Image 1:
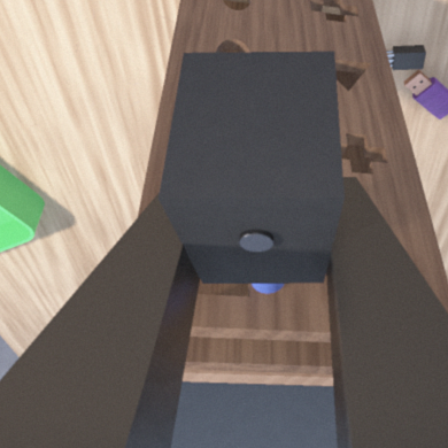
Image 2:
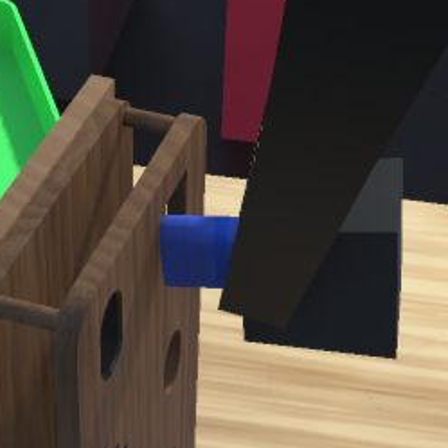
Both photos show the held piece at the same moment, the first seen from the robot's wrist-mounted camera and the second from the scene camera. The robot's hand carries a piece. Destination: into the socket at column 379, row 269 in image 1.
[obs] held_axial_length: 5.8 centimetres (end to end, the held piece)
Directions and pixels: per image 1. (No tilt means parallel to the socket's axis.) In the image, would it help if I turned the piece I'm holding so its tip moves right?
No

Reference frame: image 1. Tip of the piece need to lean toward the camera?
Yes

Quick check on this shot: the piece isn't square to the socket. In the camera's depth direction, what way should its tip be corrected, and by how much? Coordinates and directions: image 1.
Toward the camera, 9°

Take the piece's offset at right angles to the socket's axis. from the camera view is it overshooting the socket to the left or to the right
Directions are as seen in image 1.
to the left

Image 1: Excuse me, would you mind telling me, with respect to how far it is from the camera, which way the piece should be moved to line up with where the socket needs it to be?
Farther from the camera

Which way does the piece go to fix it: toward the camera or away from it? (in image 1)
Away from the camera, 12.4 mm.

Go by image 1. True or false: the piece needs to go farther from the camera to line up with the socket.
True
